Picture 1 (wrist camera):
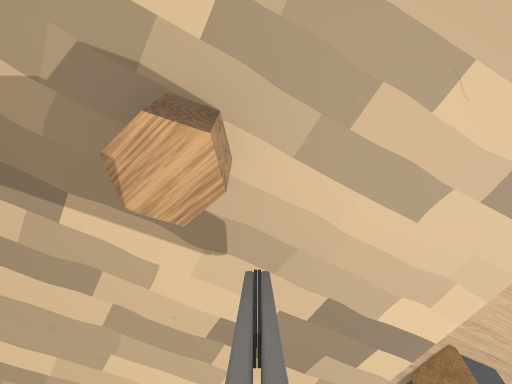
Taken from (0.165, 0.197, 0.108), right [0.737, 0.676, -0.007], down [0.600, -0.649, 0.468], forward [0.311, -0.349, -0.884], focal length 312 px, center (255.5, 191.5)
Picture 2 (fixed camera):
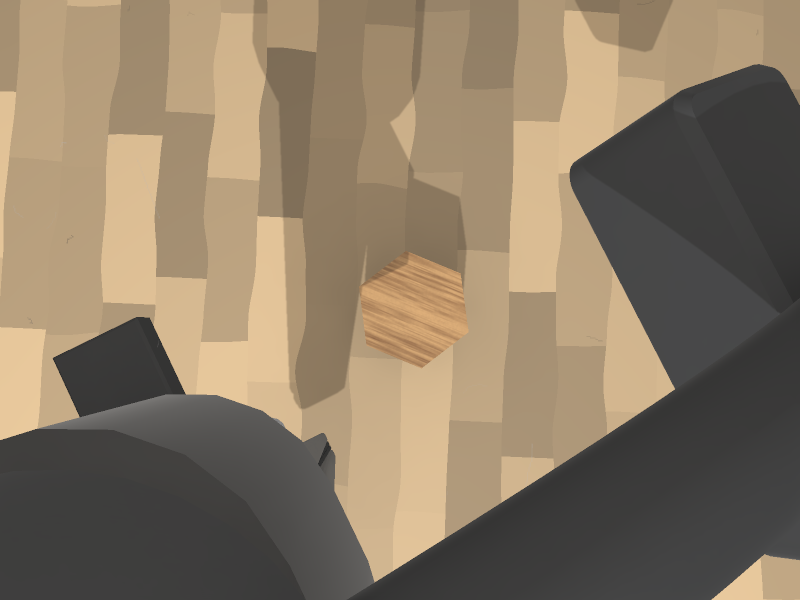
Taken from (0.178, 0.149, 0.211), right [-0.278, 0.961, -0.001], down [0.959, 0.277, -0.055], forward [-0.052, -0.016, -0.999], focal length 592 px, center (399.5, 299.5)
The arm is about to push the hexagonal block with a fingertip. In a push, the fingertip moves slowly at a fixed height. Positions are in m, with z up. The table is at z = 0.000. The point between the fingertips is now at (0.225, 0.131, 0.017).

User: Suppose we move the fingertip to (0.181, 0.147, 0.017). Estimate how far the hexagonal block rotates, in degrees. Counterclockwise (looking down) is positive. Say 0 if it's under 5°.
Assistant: 0
